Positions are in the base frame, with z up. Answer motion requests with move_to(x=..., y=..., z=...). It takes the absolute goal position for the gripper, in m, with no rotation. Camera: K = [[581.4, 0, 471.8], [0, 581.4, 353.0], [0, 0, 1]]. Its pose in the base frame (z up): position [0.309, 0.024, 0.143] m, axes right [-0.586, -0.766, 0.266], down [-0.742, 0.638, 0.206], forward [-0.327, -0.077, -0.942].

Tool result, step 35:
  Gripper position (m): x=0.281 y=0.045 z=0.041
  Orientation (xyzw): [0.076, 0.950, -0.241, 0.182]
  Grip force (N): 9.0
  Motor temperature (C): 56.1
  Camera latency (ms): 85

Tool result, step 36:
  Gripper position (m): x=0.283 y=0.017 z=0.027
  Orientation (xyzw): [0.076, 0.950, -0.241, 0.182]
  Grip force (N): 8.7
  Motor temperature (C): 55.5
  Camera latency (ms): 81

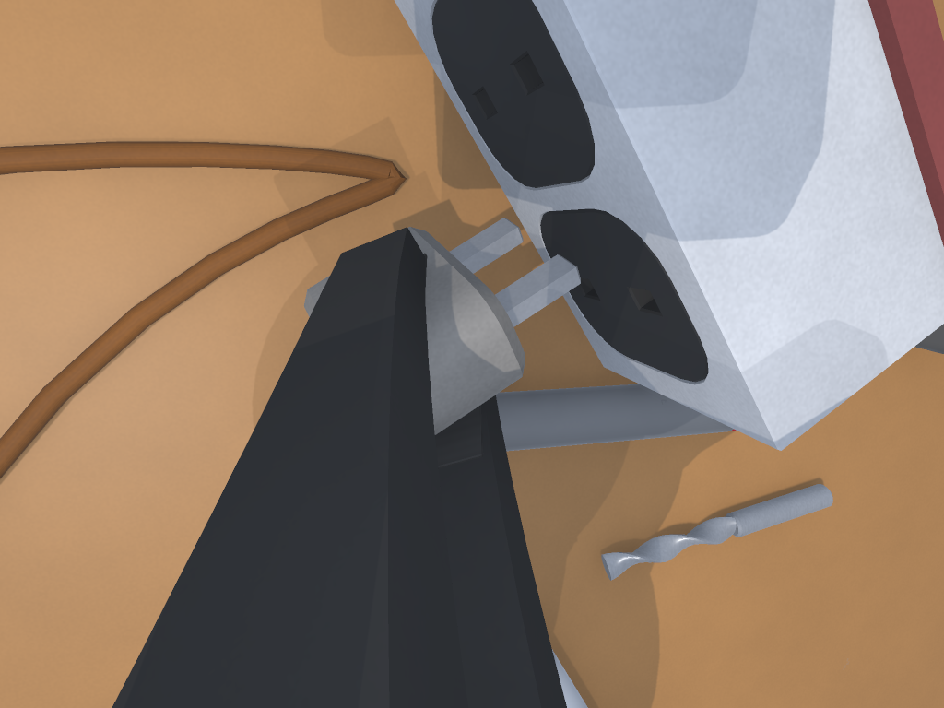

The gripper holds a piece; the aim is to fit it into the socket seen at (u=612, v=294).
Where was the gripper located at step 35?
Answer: x=0.281 y=0.045 z=0.041
